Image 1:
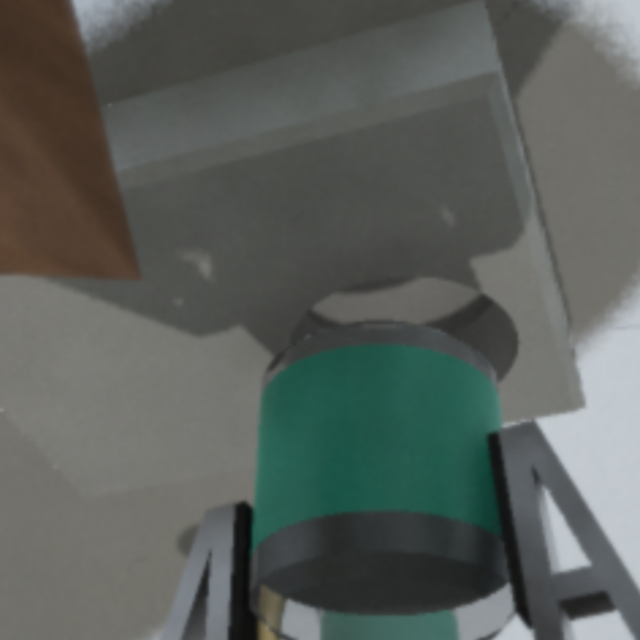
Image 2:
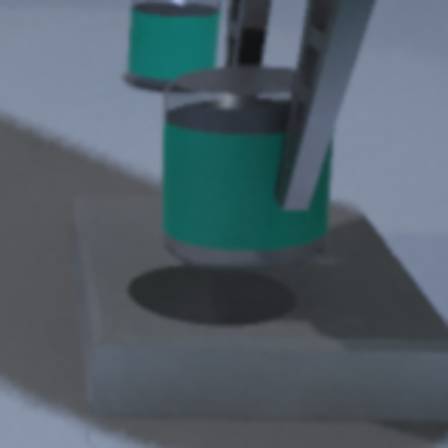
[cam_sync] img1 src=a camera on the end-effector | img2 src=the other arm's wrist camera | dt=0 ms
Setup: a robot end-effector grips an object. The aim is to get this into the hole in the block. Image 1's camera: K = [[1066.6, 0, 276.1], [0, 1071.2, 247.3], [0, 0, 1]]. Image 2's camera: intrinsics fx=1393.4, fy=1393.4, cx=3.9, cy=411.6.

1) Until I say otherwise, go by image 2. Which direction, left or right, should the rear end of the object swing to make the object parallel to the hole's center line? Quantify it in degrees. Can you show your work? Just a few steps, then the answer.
Leading end at (243, 250)
30 mm back along its center line: (248, 95)
If it were straight, that would be at (259, 96)
The difference has a component of 11.1 px left
At about 5.47 px/mm, that's 11.1 / 5.47 = 2.0 mm
Its rear end leans asin(2.0 / 30) = 4° that way, so its leading end points right
Final answer: 4° right
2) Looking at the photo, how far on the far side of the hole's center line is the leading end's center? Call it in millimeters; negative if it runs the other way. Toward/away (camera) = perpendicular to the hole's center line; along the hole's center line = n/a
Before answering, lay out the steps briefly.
Image 2: leading end at (243, 250), hole at (211, 293)
Image 1: leading end at (377, 378), hole at (402, 352)
Let g be the gap along the axis, d the offset away from image 2's camera, and s the offset to the right in image 2
s ≈ 5.4 mm
In image 2 it looks 8.8 mm out along the axis: 0.93 g + 0.36 d = 8.8
In image 1 it looks -3.6 mm across the axis (right is positive): -1.0 d - 0.04 s = -3.6
Solving: g = 8.2 mm, d = 3.4 mm
Final answer: 3.4
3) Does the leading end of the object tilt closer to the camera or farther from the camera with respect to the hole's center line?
Closer
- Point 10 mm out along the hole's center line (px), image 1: (406, 411)
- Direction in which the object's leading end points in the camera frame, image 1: [0.04, -0.78, 0.63]
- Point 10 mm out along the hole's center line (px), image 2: (216, 245)
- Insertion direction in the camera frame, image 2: [-0.02, 0.90, 0.44]
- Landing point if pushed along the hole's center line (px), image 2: (239, 290)
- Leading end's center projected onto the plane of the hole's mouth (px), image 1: (375, 331)
